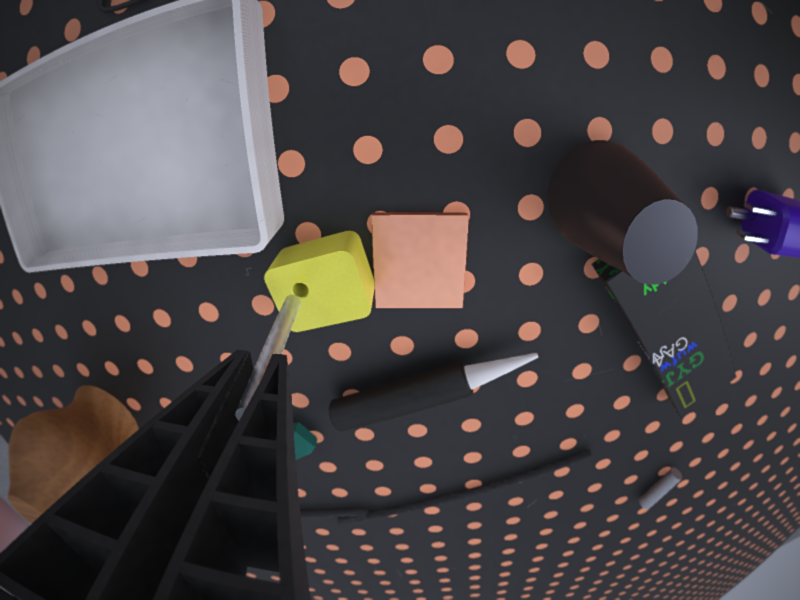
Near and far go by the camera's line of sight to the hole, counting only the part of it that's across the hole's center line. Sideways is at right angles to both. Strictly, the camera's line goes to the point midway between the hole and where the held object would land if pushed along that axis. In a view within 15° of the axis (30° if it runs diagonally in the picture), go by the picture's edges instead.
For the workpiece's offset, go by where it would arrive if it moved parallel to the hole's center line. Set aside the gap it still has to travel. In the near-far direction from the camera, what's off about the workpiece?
It's too far from the camera.
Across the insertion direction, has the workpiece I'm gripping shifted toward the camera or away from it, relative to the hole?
It has shifted away from the camera.
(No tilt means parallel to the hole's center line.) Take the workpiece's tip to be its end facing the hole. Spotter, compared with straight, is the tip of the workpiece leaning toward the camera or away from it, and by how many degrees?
Away from the camera, 4°
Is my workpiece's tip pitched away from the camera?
Yes.
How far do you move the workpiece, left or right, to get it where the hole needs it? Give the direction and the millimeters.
1 mm right
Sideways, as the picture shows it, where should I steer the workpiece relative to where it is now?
Further right
